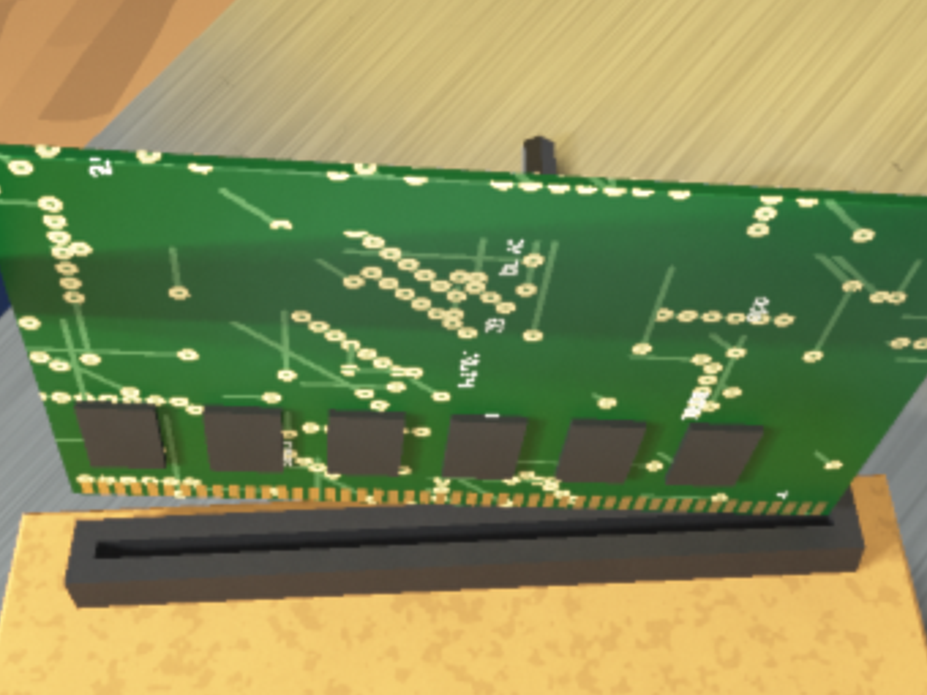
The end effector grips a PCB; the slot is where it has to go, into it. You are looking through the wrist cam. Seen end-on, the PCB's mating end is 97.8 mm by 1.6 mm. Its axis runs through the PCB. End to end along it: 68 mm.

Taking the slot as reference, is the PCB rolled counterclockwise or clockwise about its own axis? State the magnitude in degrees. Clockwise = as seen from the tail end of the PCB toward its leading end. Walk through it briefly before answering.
Across its leading end, its midline runs from (94, 489) to (807, 510)
Matched to the slot, that would run from (94, 494) to (807, 505)
So it's rolled about 1° clockwise
Answer: 1 deg clockwise

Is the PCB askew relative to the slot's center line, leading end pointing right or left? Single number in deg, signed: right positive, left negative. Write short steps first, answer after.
Leading end at (461, 500)
50 mm back along its center line: (503, 287)
If it were straight, that would be at (440, 248)
The difference has a component of 59.7 px right
At about 9.84 px/mm, that's 59.7 / 9.84 = 6.1 mm
Its tail end leans asin(6.1 / 50) = 7° that way, so its leading end points left
Answer: -7

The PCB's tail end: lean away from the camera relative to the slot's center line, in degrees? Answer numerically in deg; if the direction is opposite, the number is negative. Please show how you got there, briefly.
Leading end at (461, 500)
50 mm back along its center line: (503, 287)
If it were straight, that would be at (440, 248)
The difference has a component of 39.6 px towards the camera
At about 7.54 px/mm, that's 39.6 / 7.54 = 5.3 mm
Its tail end leans asin(5.3 / 50) = 6° that way, so its leading end points away from the camera
Answer: -6
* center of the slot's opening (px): (466, 533)
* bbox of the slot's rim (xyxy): [105, 508, 823, 558]
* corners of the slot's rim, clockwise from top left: (108, 540), (819, 508), (823, 525), (105, 558)
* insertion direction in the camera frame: [0.01, 0.66, 0.75]
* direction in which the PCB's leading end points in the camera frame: [-0.12, 0.58, 0.80]
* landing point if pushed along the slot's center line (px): (464, 531)
